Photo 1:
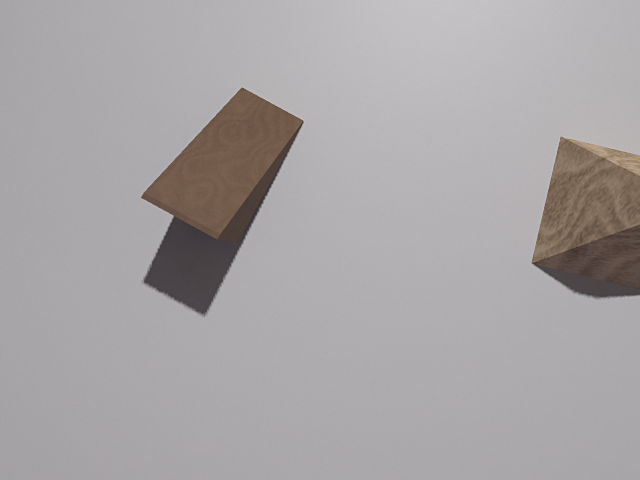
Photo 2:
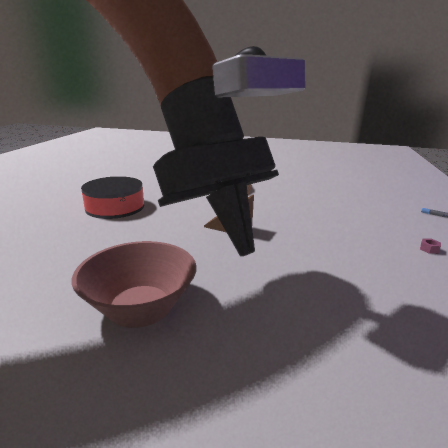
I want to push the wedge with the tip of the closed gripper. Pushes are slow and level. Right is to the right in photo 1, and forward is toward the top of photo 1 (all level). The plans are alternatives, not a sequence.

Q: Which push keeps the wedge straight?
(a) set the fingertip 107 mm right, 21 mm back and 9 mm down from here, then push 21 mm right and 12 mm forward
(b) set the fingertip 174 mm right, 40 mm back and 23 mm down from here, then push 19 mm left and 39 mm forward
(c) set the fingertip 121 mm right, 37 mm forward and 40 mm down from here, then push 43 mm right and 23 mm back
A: (a)
